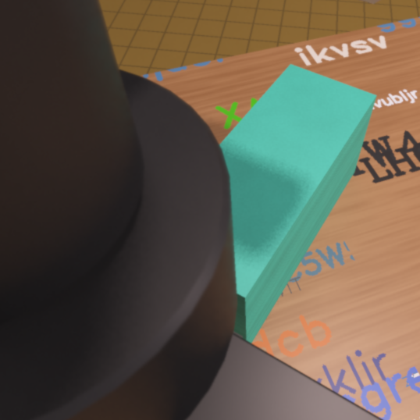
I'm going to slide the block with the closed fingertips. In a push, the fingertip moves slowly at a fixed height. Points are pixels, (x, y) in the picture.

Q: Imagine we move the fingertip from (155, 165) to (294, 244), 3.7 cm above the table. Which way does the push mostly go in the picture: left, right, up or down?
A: right

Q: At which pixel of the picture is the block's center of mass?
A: (270, 197)

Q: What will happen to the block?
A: It slides, and turns counterclockwise by about 45° (seen from above).
